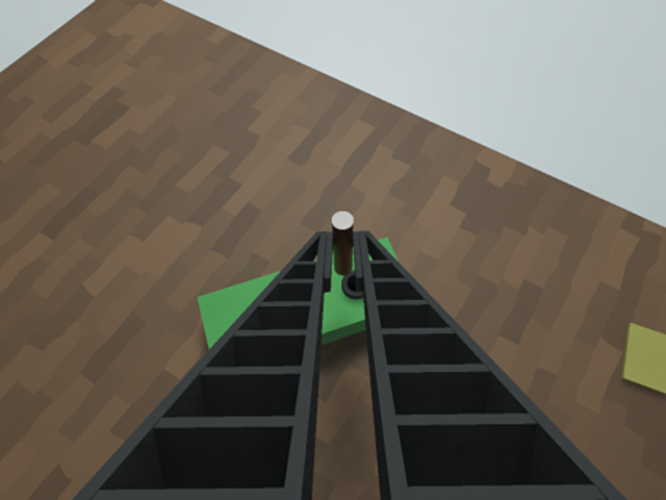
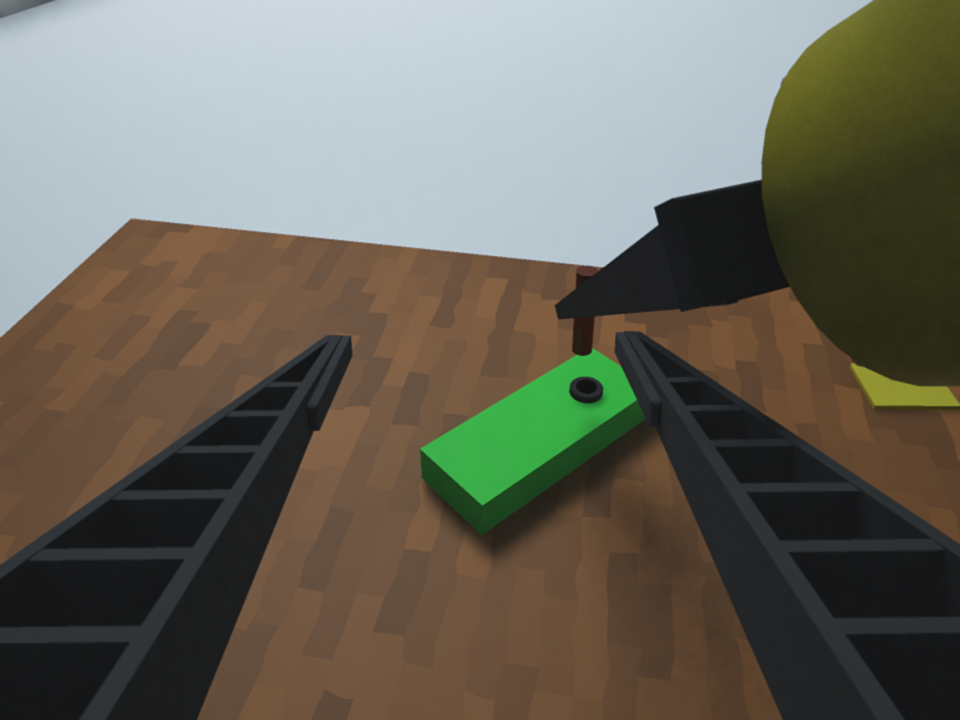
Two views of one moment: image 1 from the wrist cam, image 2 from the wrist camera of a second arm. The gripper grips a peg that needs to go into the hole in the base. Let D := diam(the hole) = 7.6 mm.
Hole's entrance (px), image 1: (356, 283)
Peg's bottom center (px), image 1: (343, 267)
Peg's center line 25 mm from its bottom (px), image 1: (342, 228)
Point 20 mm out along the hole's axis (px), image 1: (357, 261)
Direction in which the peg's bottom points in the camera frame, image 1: [0.01, 0.53, 0.85]
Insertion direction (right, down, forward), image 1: [0.00, 0.47, 0.88]
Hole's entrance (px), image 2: (586, 386)
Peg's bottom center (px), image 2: (582, 350)
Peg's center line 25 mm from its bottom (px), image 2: (586, 284)
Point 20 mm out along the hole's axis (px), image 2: (592, 341)
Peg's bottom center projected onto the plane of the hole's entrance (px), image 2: (576, 394)
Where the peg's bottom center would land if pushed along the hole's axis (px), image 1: (343, 288)
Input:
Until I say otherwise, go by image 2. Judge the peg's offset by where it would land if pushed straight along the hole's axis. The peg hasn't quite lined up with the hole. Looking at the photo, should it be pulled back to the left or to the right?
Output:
It should be pulled back to the right.
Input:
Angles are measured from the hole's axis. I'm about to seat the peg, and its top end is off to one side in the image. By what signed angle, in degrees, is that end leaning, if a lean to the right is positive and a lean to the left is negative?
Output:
-3°
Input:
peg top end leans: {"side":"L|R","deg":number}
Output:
{"side":"L","deg":3}
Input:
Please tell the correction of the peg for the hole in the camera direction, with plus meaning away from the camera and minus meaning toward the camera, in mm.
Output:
+5 mm
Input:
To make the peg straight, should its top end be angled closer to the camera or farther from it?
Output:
It should be angled closer to the camera.
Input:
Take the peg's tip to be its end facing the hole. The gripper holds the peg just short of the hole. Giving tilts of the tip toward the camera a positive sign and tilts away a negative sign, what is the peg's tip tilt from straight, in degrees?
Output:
+3°
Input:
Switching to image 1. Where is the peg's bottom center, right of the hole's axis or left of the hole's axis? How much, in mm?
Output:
Left, 5 mm
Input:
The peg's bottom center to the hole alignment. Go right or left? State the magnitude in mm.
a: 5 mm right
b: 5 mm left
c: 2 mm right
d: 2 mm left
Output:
a
